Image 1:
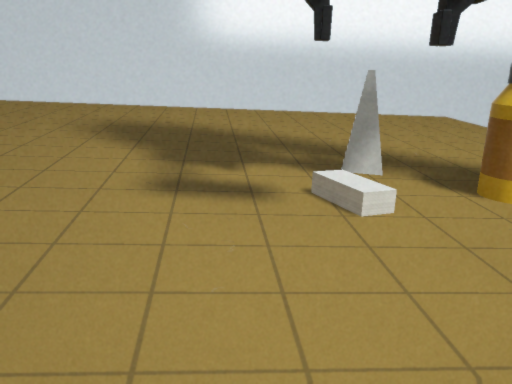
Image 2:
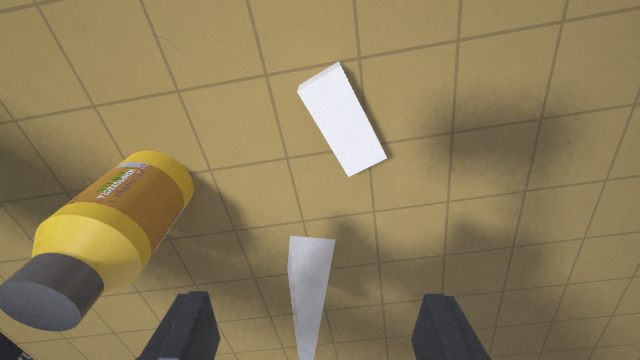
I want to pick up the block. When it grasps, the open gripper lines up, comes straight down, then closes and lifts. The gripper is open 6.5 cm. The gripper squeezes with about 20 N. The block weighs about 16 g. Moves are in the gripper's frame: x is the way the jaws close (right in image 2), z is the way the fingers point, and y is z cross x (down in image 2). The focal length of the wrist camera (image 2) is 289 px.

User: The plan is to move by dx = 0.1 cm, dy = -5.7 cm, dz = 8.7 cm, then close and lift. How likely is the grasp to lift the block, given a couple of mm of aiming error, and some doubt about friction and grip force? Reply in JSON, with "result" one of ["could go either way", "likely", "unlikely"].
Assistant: {"result": "likely"}
